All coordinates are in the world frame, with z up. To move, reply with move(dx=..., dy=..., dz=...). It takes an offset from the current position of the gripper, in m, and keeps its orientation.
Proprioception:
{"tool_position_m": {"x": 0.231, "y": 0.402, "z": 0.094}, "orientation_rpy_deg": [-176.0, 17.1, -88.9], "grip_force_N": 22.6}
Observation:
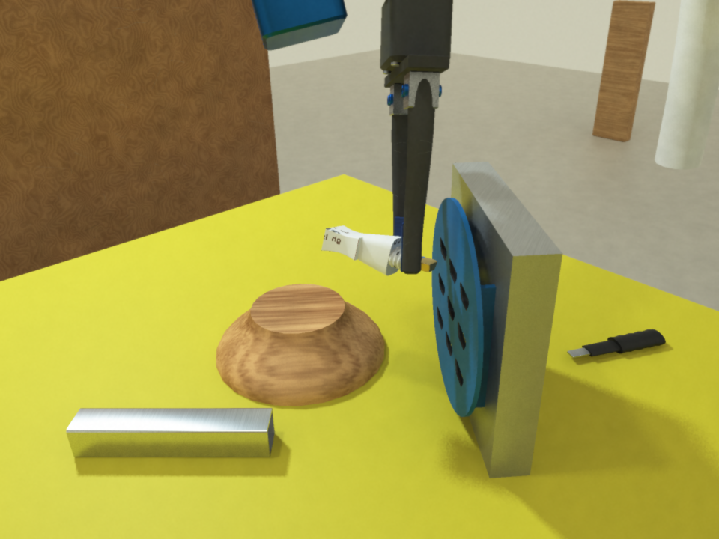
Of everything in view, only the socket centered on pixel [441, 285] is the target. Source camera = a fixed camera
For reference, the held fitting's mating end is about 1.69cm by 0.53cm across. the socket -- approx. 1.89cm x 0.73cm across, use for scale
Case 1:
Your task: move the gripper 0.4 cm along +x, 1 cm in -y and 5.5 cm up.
move(dx=0.004, dy=-0.010, dz=0.055)
